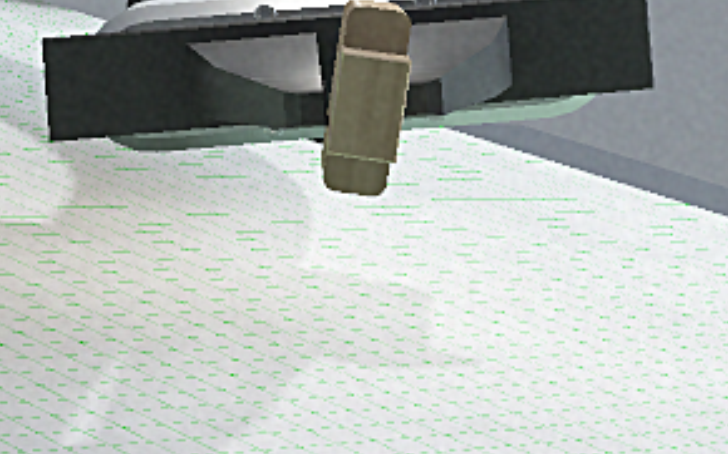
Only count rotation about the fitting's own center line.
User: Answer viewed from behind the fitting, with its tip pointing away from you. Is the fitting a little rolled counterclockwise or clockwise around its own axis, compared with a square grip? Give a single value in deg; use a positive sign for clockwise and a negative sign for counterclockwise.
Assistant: -13
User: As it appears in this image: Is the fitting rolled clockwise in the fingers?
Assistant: yes
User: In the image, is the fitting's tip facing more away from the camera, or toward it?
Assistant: toward
